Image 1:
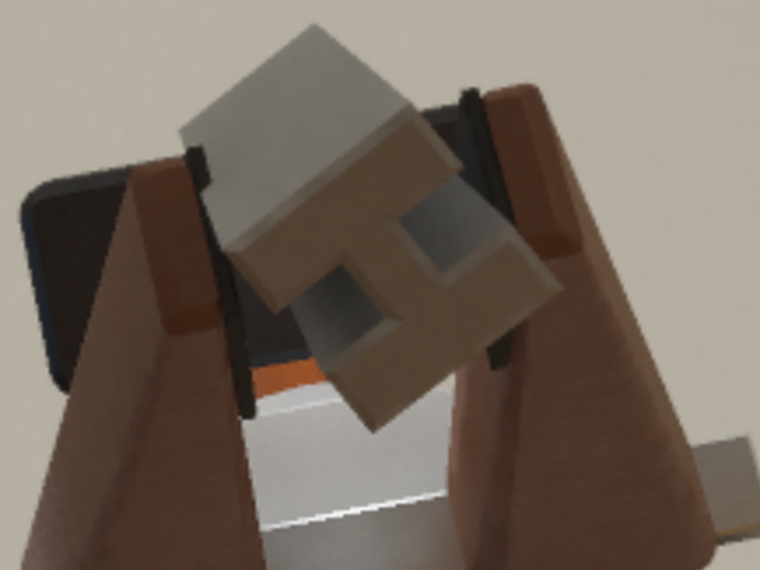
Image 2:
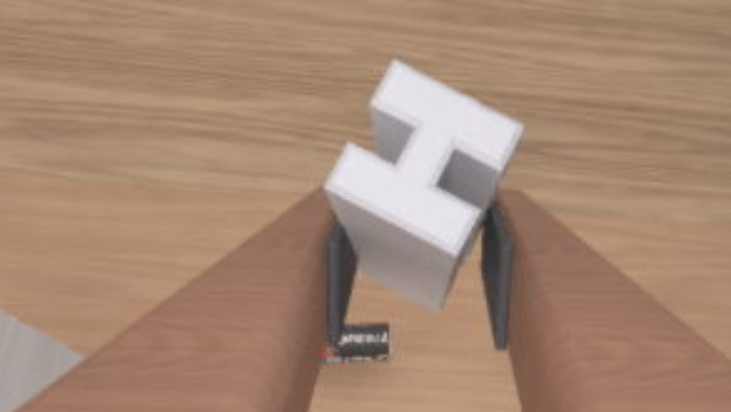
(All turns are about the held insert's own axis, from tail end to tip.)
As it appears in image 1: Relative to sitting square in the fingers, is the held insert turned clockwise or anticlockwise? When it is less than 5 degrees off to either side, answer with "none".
anticlockwise

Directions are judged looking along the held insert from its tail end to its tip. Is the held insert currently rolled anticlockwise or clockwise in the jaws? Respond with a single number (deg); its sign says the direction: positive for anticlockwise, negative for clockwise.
-26

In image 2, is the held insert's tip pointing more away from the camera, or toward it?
away

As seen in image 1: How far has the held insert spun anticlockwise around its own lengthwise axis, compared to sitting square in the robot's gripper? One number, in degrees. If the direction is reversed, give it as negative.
26
